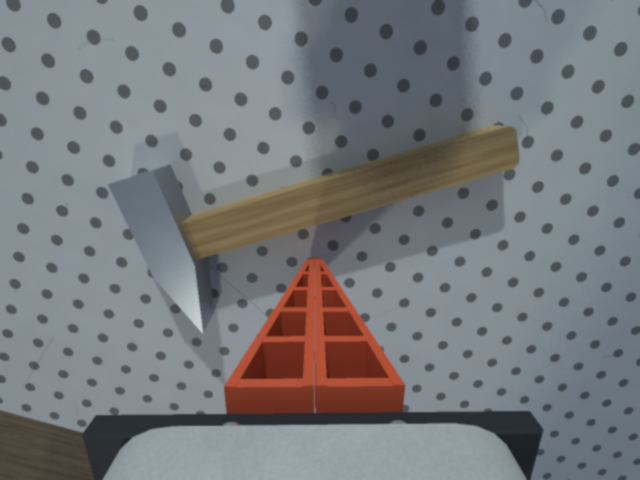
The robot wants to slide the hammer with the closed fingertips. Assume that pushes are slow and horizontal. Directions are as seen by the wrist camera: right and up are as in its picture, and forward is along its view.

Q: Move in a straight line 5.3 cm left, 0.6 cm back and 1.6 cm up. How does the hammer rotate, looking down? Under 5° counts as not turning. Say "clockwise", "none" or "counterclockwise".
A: counterclockwise

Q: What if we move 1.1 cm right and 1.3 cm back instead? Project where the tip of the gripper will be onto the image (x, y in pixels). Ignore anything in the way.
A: [336, 270]
